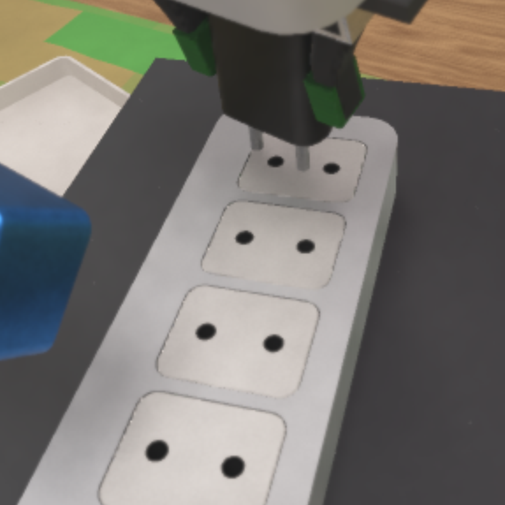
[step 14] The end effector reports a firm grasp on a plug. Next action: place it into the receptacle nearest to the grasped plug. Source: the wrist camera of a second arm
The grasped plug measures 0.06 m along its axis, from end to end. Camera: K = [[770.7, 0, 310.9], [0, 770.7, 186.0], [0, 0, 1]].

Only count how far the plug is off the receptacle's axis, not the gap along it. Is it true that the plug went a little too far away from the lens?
Yes
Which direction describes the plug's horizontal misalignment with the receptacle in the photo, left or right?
Left
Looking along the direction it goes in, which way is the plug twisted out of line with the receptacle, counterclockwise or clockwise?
It's twisted 21° clockwise out of line.
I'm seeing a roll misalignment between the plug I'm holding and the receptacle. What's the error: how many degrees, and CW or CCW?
21° CW
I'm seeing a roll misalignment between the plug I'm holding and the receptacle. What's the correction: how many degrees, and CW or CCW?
21° CCW
